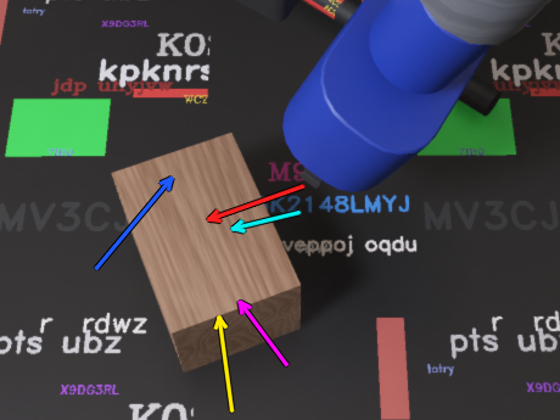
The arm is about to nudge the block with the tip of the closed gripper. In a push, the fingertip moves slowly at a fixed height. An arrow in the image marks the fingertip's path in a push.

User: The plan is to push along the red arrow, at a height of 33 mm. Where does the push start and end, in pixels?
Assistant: From [302, 186] to [209, 219]

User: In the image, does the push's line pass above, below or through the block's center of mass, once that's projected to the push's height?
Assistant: Above it

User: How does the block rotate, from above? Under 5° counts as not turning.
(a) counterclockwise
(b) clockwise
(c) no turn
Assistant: a
